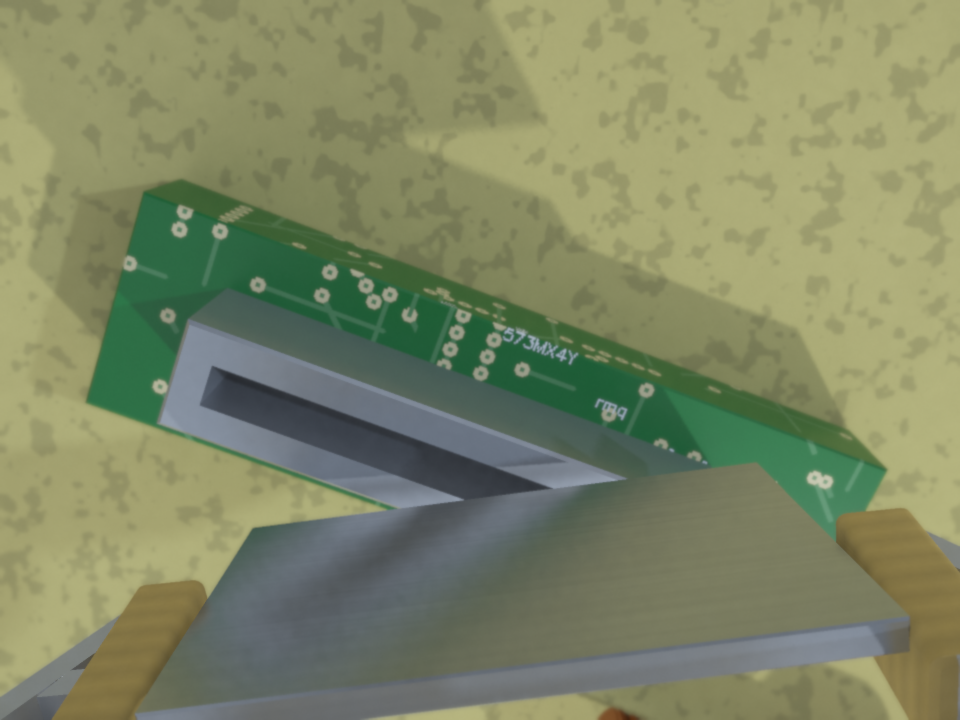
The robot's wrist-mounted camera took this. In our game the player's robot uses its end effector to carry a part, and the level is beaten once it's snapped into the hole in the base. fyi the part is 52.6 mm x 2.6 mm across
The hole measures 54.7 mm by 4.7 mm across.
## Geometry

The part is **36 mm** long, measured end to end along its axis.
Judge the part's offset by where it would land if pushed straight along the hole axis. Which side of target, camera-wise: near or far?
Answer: Far.

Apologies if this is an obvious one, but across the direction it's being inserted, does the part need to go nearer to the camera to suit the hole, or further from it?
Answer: nearer

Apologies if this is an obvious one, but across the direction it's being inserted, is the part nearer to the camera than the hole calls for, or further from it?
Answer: further

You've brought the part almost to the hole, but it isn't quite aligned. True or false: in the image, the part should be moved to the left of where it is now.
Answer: True

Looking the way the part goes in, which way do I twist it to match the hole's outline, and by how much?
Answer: Clockwise, 28°

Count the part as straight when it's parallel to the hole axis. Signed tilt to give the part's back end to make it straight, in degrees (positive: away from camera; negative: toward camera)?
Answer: +6°

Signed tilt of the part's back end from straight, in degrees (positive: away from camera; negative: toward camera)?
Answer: -6°
